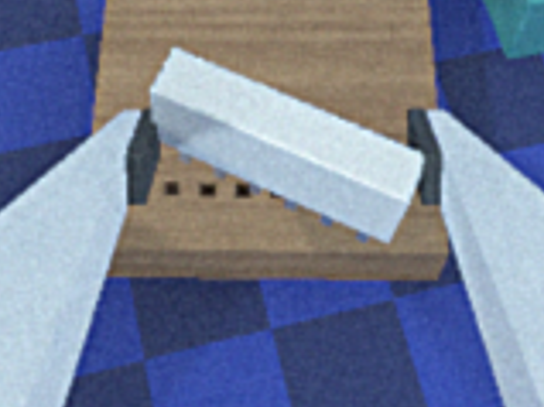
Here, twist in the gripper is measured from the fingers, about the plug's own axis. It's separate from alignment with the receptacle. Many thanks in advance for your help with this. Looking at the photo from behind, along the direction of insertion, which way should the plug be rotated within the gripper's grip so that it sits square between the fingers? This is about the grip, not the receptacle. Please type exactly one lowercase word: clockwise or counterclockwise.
counterclockwise

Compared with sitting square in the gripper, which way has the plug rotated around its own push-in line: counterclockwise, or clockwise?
It has rotated clockwise, by 24 degrees.

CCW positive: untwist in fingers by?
+24°

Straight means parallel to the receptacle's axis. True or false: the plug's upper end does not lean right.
false

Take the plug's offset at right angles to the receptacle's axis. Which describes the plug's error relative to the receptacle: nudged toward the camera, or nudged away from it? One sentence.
It's nudged toward the camera.

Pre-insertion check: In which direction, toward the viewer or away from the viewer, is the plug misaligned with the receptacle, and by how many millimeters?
Toward the viewer, 6.1 mm

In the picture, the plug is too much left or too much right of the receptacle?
Too much right

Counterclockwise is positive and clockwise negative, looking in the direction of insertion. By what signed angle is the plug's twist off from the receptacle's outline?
-23°

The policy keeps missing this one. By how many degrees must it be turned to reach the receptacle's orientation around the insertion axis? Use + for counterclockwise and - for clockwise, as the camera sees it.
23°

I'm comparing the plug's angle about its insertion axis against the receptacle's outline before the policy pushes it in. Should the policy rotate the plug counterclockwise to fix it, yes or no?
Yes.

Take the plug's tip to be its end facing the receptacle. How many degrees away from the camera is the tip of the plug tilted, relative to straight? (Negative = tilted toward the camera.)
4°

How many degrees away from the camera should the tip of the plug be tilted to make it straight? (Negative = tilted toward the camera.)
-4°

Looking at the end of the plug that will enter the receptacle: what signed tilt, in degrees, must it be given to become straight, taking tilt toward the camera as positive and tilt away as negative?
4°
